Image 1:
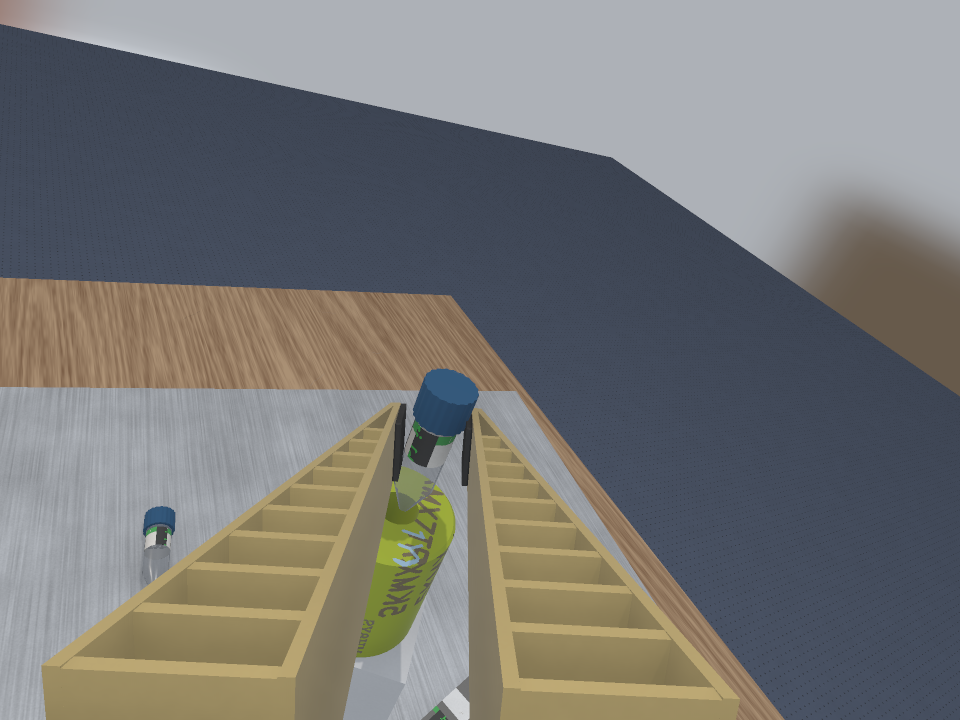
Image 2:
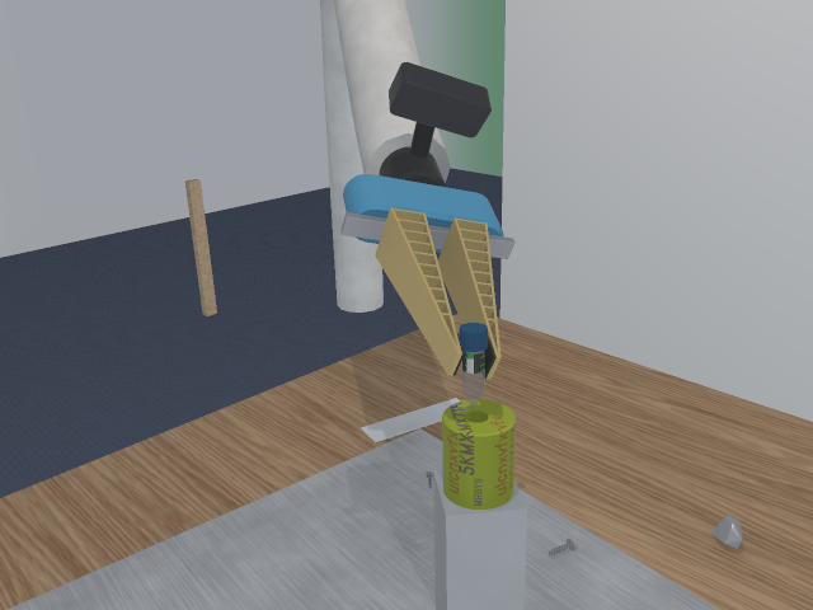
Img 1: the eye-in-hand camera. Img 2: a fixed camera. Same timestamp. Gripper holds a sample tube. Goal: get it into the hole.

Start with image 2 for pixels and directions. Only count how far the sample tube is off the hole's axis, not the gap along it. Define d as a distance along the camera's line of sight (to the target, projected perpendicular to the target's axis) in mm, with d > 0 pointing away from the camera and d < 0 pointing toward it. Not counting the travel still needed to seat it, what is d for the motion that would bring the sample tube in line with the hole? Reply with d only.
-3.5
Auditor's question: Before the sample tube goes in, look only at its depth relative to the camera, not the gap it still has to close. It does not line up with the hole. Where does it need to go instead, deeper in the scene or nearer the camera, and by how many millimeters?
Nearer the camera, 3.5 mm
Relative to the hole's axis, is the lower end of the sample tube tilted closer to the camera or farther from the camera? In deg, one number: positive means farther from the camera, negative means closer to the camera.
0
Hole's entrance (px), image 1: (398,507)
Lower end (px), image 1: (403,507)
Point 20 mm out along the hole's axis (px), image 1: (416,462)
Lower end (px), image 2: (473,405)
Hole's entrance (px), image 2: (476,416)
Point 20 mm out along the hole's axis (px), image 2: (477,384)
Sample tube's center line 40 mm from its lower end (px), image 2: (473,340)
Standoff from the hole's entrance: 4.8 mm
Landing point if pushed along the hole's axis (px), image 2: (473,413)
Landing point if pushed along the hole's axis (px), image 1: (399,518)
